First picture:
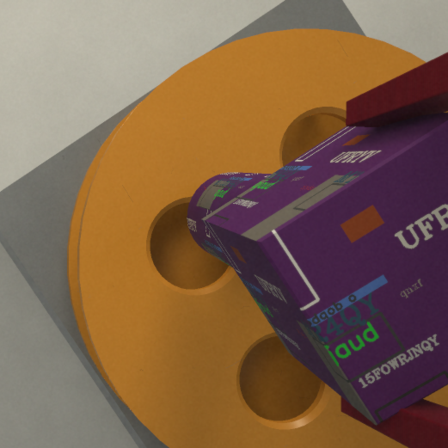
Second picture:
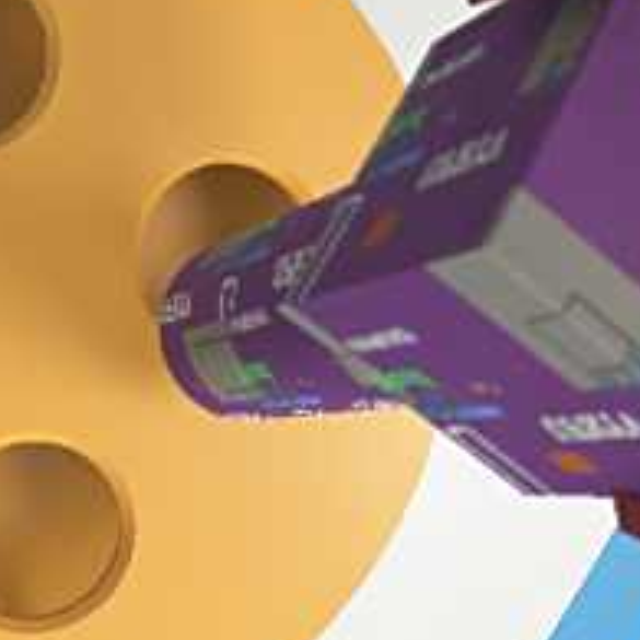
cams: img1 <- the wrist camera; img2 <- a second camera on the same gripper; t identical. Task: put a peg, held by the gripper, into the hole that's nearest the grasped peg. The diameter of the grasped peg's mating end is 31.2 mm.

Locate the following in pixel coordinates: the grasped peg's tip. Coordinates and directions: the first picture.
(231, 215)
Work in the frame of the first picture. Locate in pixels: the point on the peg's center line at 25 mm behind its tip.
(250, 221)
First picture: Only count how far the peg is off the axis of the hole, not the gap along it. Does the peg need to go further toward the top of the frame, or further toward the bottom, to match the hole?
Further toward the bottom
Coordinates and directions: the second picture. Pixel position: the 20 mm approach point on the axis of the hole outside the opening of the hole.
(264, 256)
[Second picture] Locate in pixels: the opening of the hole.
(232, 254)
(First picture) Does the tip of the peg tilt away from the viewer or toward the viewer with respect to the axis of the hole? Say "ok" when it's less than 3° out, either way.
away
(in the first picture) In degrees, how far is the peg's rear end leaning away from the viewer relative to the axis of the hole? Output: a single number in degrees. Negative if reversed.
-7
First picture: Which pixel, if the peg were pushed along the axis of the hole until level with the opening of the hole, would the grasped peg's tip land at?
(213, 218)
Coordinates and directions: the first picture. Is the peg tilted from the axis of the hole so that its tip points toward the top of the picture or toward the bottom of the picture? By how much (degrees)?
7° up
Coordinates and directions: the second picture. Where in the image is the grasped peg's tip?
(244, 330)
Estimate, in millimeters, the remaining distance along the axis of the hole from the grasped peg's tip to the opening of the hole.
18.3 mm
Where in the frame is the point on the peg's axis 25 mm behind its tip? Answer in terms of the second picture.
(300, 315)
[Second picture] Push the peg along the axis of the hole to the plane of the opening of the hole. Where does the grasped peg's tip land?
(216, 322)
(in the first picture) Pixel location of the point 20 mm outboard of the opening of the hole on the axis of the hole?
(212, 245)
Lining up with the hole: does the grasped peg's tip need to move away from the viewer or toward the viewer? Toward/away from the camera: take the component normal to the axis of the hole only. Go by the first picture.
toward
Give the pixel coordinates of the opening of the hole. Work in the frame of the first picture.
(195, 245)
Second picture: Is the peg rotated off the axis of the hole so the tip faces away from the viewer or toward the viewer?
toward
